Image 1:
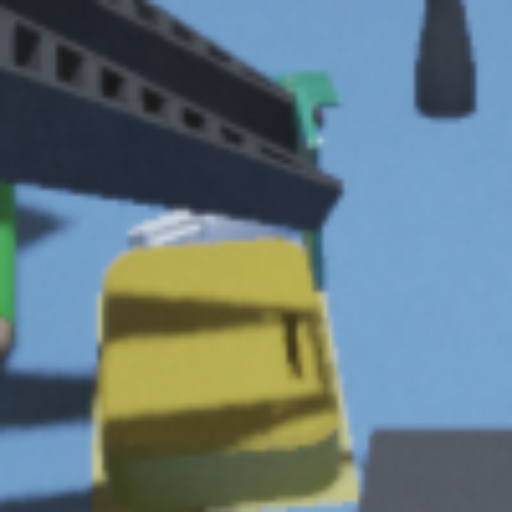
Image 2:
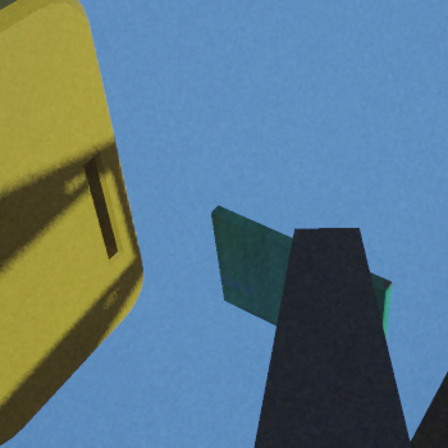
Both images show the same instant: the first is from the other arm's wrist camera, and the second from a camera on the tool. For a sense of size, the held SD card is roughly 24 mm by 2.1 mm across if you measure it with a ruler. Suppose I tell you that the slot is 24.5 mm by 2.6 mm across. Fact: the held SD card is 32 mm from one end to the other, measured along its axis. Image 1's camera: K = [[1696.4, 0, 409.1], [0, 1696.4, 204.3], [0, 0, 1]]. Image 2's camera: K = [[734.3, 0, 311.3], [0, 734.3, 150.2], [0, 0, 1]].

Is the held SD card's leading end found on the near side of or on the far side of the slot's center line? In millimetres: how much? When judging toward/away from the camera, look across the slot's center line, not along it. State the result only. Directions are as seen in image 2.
far side, 5 mm
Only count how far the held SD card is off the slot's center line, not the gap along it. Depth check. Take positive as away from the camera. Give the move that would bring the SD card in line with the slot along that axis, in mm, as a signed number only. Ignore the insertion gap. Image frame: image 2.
-5
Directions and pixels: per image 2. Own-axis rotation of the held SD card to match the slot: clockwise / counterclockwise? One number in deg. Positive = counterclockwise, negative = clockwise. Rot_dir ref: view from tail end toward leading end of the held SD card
-2
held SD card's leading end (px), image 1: (311, 260)
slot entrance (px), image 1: (292, 344)
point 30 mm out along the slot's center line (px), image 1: (286, 218)
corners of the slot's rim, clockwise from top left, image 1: (281, 312), (293, 311), (303, 379), (290, 380)
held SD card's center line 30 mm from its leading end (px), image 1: (307, 125)
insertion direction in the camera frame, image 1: [0.00, 0.87, 0.50]
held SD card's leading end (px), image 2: (220, 255)
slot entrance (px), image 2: (104, 212)
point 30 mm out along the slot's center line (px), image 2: (243, 279)
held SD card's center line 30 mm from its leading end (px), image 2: (373, 327)
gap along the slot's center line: 22 mm
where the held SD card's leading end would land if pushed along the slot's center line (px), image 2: (124, 209)
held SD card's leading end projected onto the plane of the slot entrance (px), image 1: (315, 352)
